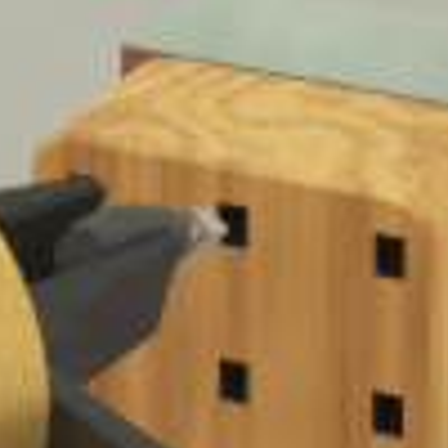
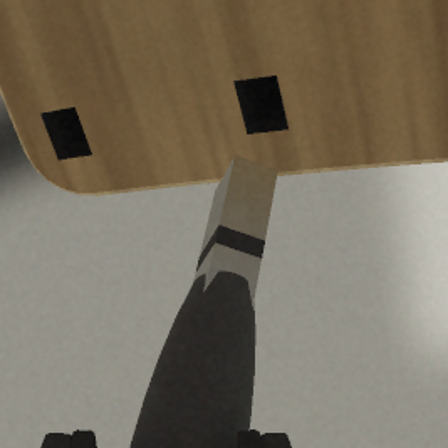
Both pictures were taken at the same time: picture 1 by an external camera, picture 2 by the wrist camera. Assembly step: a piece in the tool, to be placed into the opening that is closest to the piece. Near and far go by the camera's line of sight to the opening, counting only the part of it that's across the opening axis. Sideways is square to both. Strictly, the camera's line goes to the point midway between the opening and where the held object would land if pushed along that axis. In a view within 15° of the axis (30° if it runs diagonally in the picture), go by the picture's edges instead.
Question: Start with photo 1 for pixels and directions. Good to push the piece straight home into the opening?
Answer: Not yet. Swing the piece's rear end 10.9° down in the image and 17.5° away from the camera, pivoting on its tip. Turn it 36.3° counterclockwise, as seen from its rear end. Shift the piece 2.2 mm down in the image and 3.0 mm away from the camera. Then push it straight in.
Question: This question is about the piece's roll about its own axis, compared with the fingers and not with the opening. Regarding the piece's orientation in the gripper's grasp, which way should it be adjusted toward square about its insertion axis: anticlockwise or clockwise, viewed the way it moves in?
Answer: Anticlockwise
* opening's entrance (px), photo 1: (233,225)
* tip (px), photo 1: (204,233)
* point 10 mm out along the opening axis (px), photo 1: (207,248)
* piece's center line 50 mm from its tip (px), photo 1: (92,248)
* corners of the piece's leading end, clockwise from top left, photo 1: (208,206), (229,229), (200,261), (178,238)
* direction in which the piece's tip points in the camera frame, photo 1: [0.37, 0.11, 0.92]
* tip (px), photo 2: (246,179)
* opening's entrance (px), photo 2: (261,105)
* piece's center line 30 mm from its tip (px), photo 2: (194,419)
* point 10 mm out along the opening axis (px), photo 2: (247,140)
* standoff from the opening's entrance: 12.5 mm
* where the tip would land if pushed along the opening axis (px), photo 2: (263,131)
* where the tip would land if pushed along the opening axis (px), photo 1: (236,206)
